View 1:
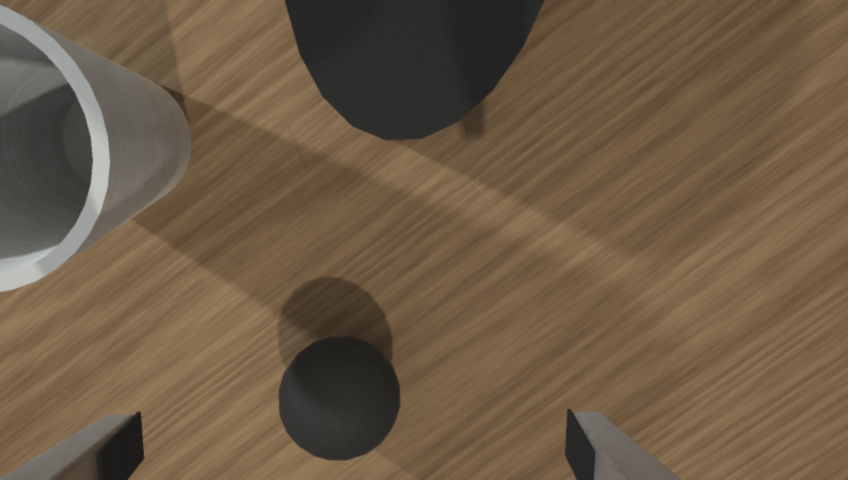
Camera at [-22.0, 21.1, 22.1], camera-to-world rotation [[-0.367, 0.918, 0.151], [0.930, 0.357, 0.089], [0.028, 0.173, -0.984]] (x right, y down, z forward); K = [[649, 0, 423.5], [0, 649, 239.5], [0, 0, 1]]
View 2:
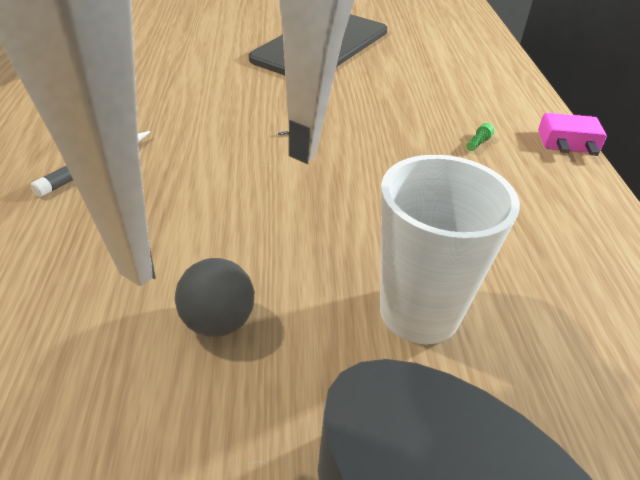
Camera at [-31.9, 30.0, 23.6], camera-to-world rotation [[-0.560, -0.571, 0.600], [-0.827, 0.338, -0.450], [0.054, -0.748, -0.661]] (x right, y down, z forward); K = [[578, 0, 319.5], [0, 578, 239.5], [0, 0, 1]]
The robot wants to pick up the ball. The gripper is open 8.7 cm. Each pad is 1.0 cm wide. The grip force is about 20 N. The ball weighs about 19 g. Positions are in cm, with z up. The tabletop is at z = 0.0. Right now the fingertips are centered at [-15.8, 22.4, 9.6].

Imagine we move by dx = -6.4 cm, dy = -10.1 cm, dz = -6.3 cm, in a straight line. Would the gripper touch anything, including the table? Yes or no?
Yes

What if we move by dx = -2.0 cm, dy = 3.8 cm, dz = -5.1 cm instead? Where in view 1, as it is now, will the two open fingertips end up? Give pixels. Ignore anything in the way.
[366, 333] and [670, 332]

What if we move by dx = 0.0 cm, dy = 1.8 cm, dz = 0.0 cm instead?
[229, 464] and [645, 461]
